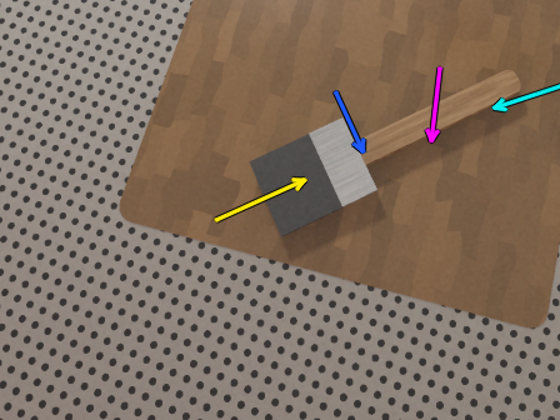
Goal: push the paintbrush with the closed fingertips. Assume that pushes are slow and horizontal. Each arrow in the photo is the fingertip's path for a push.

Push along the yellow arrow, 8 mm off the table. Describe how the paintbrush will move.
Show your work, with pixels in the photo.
The push goes from (216, 219) to (304, 180).
In the photo, it goes mostly right.
The center of mass is at (363, 152).
The push's line passes through the center of mass.
Pushing right, through the center of mass, slides it with almost no turn.
Answer: It slides along with almost no turn.
